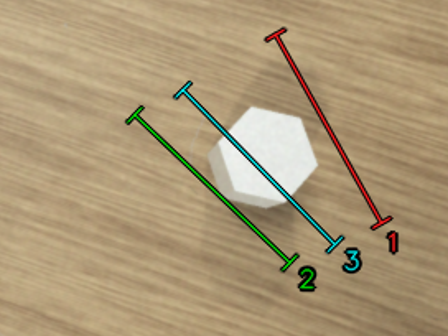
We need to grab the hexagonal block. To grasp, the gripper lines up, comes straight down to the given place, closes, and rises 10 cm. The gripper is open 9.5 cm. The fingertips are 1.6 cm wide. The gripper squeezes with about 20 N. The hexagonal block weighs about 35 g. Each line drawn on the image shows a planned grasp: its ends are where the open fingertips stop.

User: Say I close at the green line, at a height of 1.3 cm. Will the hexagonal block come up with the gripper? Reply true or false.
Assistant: false
